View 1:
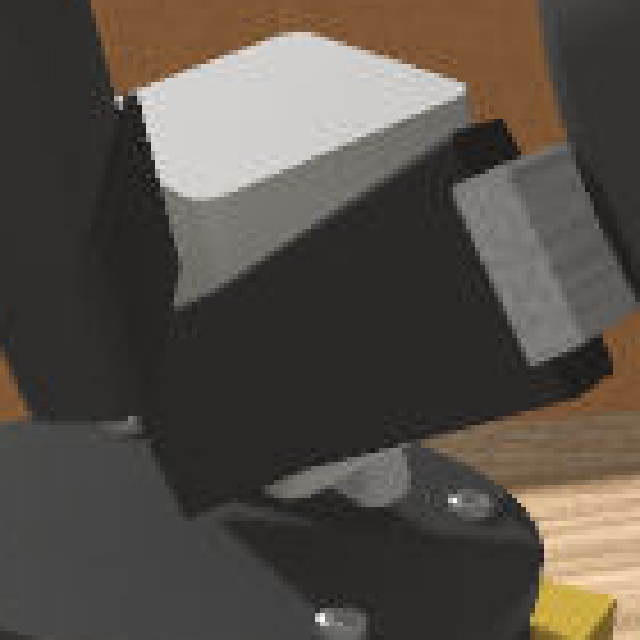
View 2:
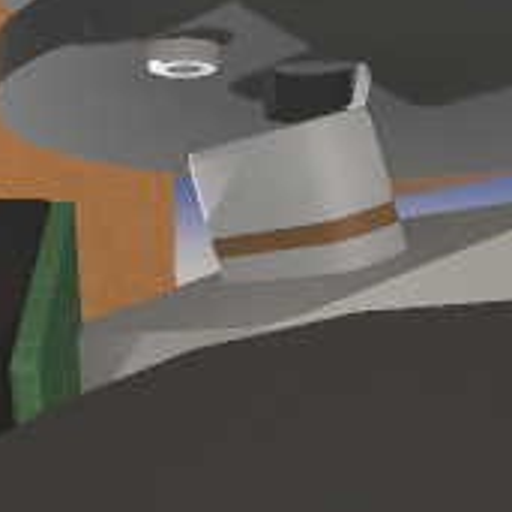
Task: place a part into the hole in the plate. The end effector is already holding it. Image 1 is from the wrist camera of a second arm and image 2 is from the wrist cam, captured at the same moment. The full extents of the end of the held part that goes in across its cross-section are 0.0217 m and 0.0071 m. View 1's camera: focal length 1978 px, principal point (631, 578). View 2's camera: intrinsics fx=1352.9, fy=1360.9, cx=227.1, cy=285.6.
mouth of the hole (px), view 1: (311, 504)
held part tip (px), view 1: (350, 473)
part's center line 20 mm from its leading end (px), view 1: (314, 336)
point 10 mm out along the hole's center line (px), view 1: (316, 431)
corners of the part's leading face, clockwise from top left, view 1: (287, 459), (330, 437), (416, 488), (372, 512)
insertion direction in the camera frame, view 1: [-0.14, 0.90, 0.41]
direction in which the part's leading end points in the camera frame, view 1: [0.14, 0.82, 0.56]
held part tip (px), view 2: (271, 131)
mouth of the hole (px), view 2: (315, 95)
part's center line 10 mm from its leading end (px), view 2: (303, 241)
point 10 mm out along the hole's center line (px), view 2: (319, 206)
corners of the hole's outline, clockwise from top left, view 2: (271, 67), (362, 63), (351, 119), (276, 122)
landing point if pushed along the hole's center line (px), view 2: (269, 88)
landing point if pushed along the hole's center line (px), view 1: (348, 500)
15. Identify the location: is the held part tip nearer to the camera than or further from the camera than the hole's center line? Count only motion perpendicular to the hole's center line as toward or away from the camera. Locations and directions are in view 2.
nearer
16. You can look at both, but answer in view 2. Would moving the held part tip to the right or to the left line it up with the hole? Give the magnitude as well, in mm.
4.0 mm right
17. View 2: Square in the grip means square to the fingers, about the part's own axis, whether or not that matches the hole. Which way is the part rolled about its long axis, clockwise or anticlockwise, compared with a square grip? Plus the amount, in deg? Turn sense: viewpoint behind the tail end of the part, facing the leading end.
33° clockwise
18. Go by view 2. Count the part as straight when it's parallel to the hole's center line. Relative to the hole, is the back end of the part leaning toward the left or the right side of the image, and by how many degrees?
Toward the right side, 14 degrees
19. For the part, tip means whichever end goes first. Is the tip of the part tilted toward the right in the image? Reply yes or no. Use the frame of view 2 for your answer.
no
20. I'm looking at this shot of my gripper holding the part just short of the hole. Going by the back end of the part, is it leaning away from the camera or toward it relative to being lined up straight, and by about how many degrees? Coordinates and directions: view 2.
Away from the camera, 13°
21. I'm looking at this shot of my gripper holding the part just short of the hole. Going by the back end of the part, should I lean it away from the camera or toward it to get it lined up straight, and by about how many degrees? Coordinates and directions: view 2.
Toward the camera, 13°
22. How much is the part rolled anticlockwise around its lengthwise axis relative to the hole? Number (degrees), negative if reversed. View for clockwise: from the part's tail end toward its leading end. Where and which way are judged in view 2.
-34
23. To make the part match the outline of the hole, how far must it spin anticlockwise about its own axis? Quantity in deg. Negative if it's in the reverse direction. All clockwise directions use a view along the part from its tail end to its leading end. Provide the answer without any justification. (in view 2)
34
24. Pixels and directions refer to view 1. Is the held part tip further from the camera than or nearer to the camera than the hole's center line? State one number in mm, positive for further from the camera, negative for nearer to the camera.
2.4
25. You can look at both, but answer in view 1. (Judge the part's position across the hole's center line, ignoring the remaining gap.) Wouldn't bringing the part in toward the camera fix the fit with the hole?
Yes
